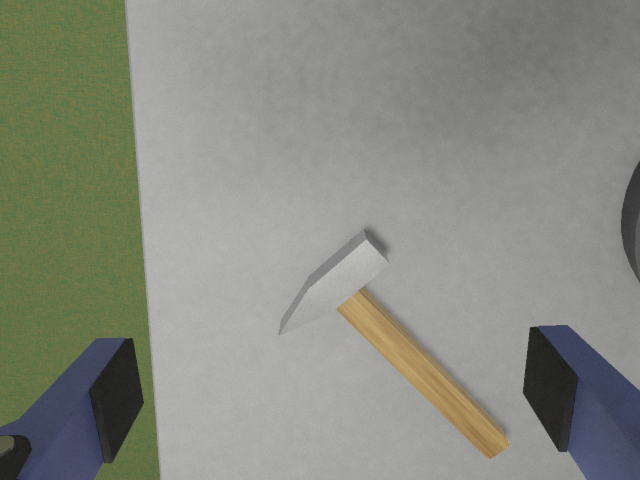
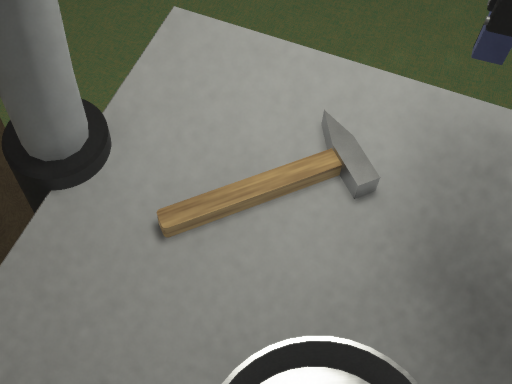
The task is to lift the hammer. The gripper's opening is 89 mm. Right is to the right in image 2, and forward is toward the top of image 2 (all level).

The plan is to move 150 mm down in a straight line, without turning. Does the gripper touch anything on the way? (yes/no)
no
